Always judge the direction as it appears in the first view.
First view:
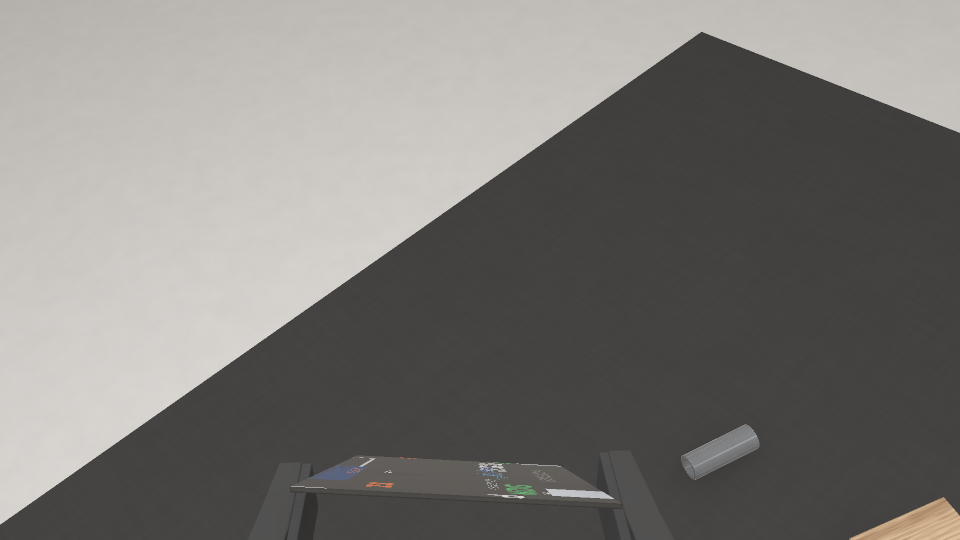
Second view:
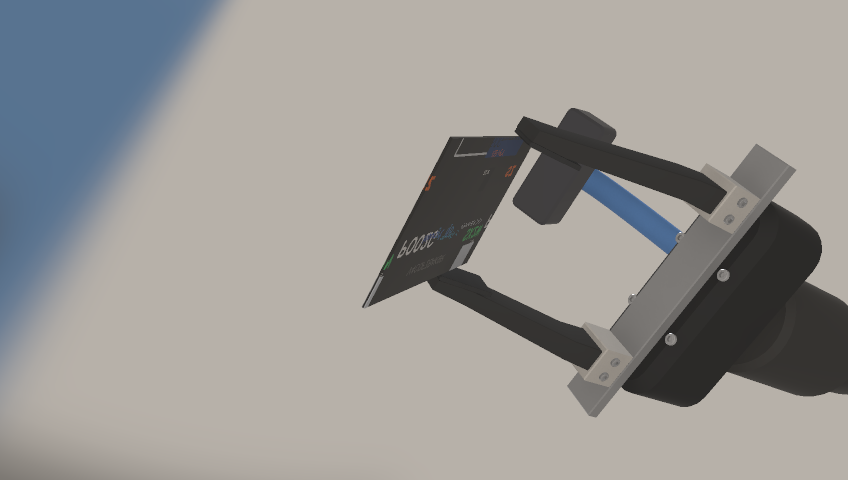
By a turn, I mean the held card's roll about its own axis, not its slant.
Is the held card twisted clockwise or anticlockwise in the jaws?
Clockwise
